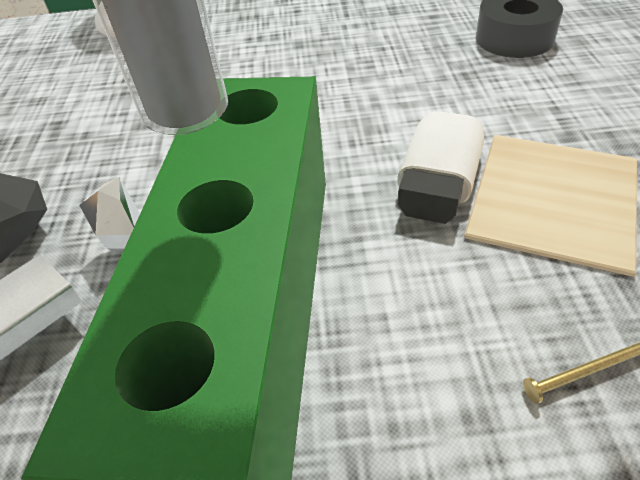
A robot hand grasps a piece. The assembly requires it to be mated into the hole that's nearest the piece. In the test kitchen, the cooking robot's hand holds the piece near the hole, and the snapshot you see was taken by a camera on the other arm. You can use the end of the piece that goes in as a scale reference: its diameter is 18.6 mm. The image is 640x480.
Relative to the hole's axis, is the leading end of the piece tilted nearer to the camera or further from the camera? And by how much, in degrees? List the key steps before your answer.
Leading end at (185, 110)
10 mm back along its center line: (172, 68)
If it were straight, that would be at (172, 68)
The difference has a component of 0.6 px nearer to the camera
At about 2.43 px/mm, that's 0.6 / 2.43 = 0.2 mm
Its top leans asin(0.2 / 10) = 1° that way, so its leading end points further from the camera
Final answer: Further, 1 deg
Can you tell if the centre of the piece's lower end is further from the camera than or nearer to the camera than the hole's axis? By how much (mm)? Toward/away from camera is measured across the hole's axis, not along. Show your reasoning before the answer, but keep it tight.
Leading end at (185, 110), hole at (215, 205)
Gap along the axis ≈ 28.3 mm
Pushed straight in, it lands at (215, 205)
Its miss has a component of 0.4 px nearer to the camera
Scale that way ≈ 2.64 px/mm
Offset = 0.4 / 2.64 = 0.2 mm
Final answer: Nearer, 0.2 mm
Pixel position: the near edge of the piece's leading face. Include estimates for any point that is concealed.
(192, 132)
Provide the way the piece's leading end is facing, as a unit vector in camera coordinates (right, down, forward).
[0.08, 0.66, 0.74]
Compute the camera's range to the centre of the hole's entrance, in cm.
13.5 cm
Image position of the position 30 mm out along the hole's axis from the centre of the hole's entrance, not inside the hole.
(183, 103)
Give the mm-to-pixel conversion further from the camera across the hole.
2.6
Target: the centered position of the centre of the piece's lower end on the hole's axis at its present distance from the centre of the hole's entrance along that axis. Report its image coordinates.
(185, 110)
